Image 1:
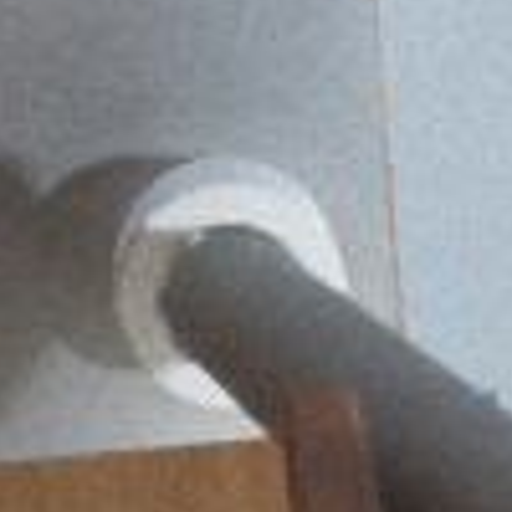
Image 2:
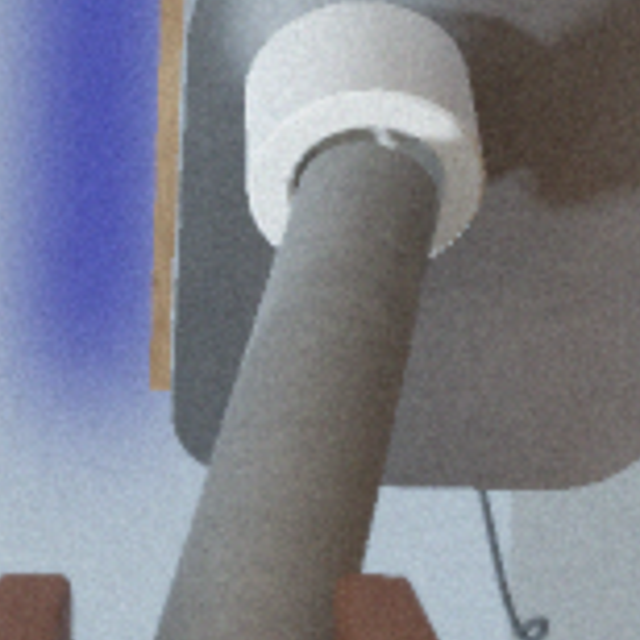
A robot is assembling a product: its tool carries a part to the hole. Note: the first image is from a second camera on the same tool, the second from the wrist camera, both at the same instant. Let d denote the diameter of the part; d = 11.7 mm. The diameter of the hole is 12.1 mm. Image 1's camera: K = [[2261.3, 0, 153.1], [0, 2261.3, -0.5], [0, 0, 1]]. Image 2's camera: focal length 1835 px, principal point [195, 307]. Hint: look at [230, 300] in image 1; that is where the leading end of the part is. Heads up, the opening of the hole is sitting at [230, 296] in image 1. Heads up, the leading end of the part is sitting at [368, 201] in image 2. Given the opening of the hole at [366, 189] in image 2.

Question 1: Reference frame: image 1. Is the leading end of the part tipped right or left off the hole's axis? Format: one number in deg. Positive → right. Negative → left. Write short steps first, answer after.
Leading end at [230, 300]
50 mm back along its center line: [453, 486]
If it were straight, that would be at [270, 485]
The difference has a component of 185.1 px right
At about 16.16 px/mm, that's 185.1 / 16.16 = 11.5 mm
Its tail end leans asin(11.5 / 50) = 13° that way, so its leading end points left
Final answer: -13
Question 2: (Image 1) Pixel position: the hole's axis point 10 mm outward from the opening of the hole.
[236, 324]
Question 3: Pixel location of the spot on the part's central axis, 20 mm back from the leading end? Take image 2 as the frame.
[325, 361]
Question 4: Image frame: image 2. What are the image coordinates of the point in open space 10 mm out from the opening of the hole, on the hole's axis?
[375, 270]
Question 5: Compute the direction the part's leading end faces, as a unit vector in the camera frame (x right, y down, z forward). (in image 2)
[0.23, -0.63, 0.74]
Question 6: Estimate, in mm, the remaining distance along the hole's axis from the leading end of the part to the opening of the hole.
1.5 mm
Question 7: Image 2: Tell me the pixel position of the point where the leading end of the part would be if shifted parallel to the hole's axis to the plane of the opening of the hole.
[367, 190]
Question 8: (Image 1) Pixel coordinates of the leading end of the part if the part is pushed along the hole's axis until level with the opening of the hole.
[229, 296]
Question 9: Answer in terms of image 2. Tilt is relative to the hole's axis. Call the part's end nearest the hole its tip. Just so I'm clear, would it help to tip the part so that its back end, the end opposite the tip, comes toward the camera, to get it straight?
No
